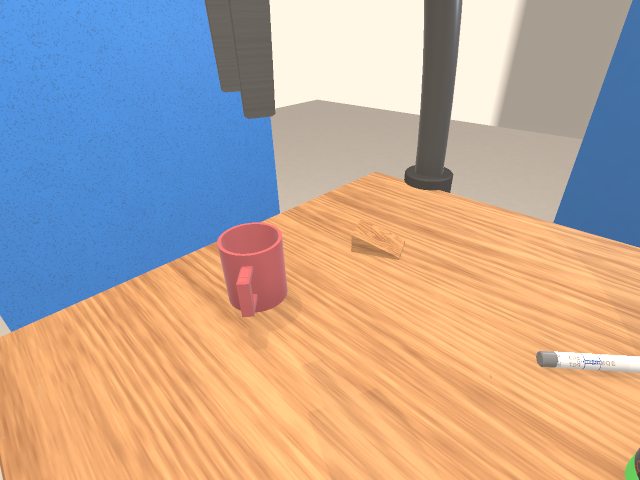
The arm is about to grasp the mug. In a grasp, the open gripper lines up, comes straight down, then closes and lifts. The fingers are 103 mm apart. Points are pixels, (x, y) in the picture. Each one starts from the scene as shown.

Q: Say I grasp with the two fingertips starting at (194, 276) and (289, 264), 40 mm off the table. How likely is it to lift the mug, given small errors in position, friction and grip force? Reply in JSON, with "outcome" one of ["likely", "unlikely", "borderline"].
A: {"outcome": "likely"}

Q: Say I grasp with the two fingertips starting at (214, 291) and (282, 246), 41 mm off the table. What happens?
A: It's held firmly, and lifts cleanly.

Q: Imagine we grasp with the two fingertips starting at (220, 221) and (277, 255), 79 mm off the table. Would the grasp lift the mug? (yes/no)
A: no
